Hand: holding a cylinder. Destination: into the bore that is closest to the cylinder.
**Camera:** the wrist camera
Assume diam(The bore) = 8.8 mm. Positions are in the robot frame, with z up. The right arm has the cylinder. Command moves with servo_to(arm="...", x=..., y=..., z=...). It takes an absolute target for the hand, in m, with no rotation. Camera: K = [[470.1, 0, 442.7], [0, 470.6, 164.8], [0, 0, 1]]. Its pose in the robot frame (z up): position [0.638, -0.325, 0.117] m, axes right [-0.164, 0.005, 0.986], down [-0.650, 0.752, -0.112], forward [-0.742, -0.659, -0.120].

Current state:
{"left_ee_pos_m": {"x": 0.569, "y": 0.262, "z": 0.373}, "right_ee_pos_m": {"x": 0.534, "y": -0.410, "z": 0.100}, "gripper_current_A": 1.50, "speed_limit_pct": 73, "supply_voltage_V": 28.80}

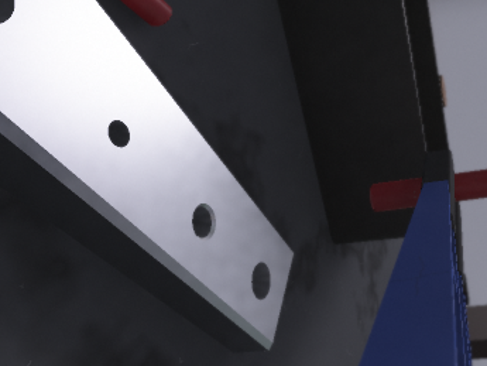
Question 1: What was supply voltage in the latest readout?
28.80 V
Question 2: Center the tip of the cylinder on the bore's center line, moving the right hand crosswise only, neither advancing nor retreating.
servo_to(arm="right", x=0.539, y=-0.404, z=0.100)
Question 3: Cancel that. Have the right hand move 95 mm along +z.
servo_to(arm="right", x=0.534, y=-0.410, z=0.195)
